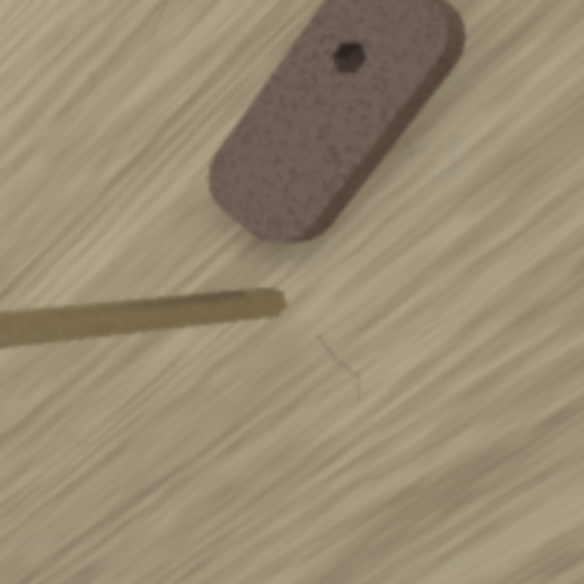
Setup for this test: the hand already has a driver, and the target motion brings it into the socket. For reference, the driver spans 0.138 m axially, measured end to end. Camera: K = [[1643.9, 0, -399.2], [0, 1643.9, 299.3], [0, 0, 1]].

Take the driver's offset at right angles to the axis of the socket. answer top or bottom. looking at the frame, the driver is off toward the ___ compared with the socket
bottom
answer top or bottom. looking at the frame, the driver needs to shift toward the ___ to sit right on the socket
top
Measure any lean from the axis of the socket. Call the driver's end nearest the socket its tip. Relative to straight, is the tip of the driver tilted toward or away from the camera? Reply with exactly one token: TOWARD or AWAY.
TOWARD
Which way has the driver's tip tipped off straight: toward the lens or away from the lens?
Toward the lens, by 3.5°.
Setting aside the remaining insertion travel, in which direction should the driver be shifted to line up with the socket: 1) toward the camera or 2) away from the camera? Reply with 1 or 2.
1
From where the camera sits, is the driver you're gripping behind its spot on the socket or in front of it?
Behind
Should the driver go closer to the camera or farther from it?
Closer
